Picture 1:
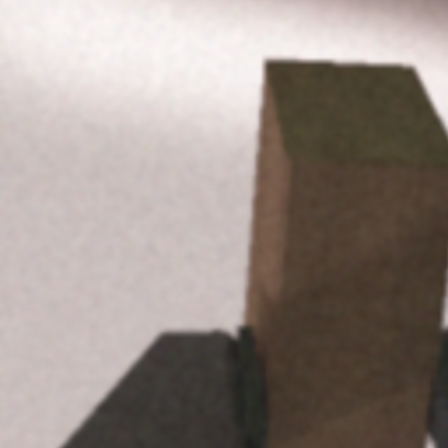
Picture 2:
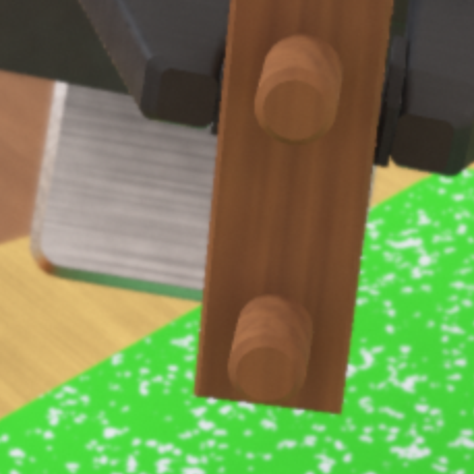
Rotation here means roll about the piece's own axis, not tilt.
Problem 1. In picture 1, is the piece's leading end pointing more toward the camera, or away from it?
away
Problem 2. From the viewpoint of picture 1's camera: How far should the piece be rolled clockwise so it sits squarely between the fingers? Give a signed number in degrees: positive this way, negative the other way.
-4
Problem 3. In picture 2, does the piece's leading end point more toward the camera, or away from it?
toward
